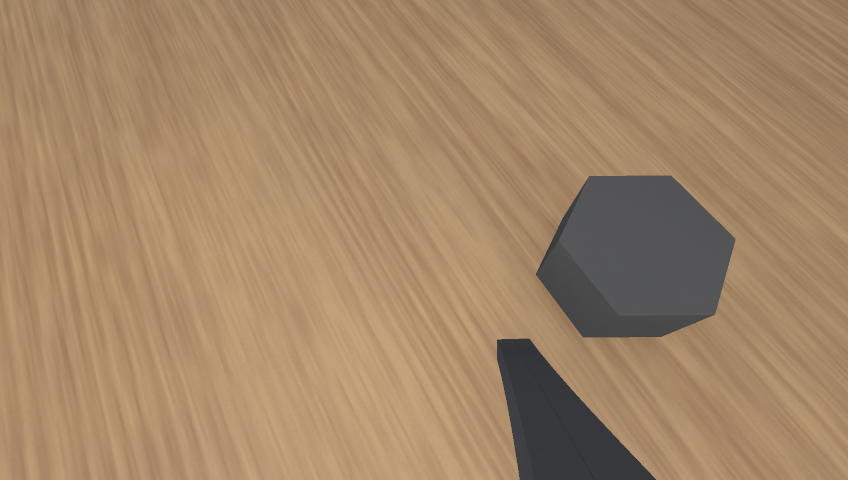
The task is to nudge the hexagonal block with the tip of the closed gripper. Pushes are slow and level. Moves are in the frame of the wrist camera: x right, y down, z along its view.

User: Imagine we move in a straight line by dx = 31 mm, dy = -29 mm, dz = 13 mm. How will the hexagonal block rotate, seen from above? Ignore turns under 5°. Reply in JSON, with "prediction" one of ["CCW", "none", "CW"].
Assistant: {"prediction": "CW"}

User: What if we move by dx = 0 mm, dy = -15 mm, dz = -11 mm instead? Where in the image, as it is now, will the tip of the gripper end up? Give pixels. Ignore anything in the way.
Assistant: (519, 306)

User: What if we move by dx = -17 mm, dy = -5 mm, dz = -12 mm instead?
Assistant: (464, 341)
